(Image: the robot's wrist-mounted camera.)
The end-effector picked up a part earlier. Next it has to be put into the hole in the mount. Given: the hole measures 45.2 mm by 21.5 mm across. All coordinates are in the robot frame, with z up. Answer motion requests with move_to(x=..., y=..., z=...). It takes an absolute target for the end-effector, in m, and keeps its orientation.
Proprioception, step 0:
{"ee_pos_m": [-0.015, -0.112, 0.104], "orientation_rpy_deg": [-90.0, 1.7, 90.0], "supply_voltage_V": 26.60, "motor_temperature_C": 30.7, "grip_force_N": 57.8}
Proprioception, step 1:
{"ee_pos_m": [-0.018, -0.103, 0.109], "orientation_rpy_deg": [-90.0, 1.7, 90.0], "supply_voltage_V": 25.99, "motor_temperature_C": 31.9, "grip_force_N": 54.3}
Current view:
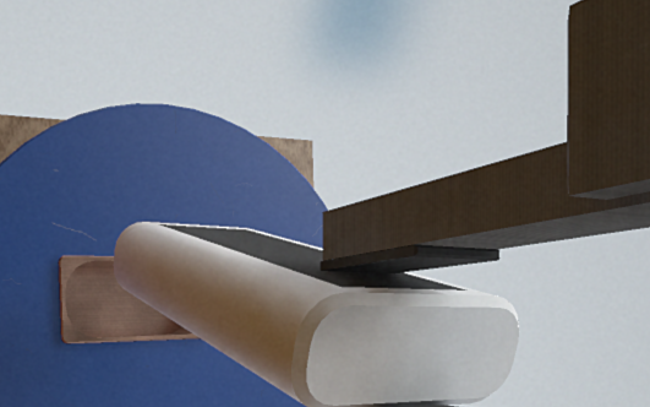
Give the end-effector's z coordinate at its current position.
0.109

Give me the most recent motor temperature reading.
31.9 C

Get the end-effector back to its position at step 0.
move_to(x=-0.015, y=-0.112, z=0.104)
